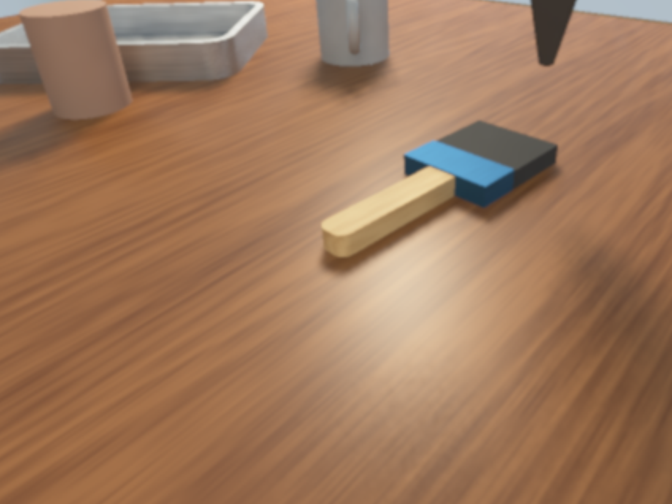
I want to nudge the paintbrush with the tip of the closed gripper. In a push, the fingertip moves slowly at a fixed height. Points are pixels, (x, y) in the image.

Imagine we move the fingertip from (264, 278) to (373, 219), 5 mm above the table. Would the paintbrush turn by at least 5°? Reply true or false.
false

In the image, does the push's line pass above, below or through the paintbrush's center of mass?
Through it

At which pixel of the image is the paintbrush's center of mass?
(454, 173)

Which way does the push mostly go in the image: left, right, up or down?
right
